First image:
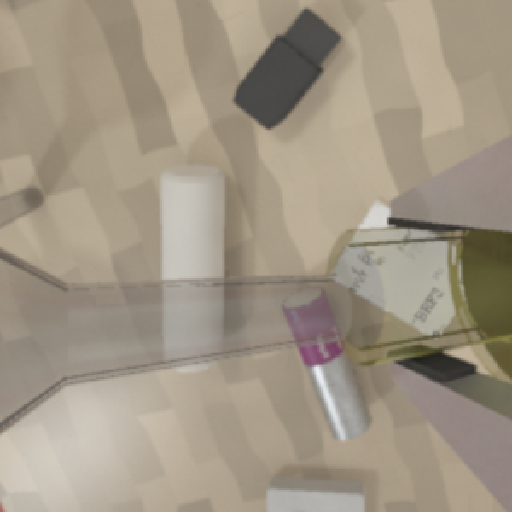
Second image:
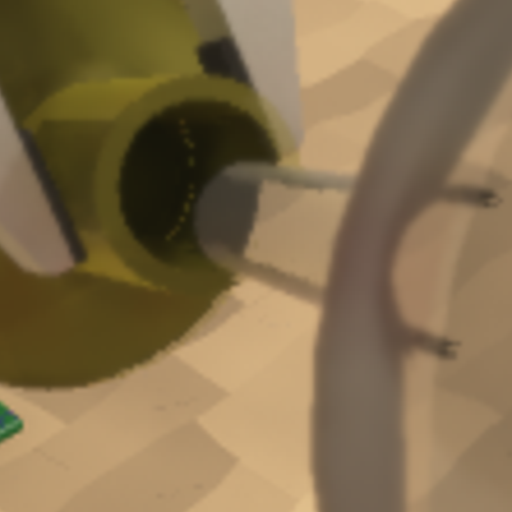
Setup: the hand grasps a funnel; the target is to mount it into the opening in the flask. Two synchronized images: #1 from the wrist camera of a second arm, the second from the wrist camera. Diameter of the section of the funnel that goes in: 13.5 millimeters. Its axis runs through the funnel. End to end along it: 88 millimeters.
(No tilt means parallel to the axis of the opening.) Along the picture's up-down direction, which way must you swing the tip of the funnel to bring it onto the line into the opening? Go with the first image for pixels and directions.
Upward
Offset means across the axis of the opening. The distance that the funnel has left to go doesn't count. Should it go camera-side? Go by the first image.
Yes.
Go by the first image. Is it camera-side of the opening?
No.
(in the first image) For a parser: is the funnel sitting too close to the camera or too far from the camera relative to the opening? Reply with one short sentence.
It is too far from the camera.
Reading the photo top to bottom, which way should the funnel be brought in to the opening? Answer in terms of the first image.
Toward the top
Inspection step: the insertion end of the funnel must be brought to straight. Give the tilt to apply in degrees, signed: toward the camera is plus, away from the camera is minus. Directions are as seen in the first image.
-3°
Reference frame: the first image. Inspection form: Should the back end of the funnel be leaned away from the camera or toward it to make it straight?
The back end should be leaned 3° toward the camera.
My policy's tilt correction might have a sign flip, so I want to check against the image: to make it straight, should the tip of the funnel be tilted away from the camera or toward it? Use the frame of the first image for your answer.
The tip should be tilted away from the camera.
